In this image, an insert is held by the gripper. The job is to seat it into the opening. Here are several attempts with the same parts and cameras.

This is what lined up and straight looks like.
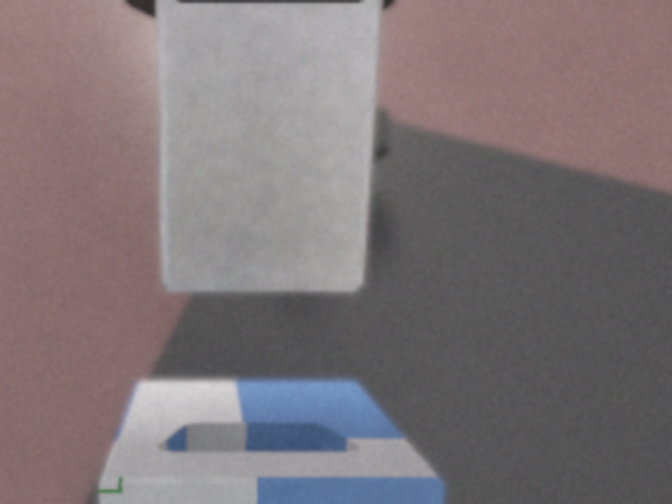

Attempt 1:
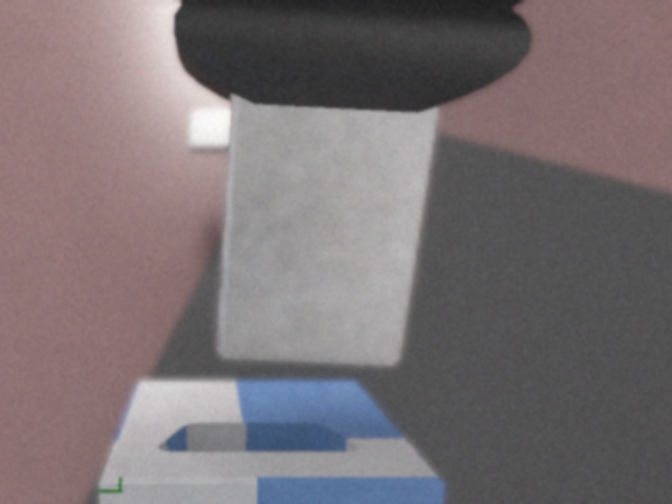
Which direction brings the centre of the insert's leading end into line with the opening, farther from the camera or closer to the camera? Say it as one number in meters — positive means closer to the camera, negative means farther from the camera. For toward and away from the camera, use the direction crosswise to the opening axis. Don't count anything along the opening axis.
0.0048
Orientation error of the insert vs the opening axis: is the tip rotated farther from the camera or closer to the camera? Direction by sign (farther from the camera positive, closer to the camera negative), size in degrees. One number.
4
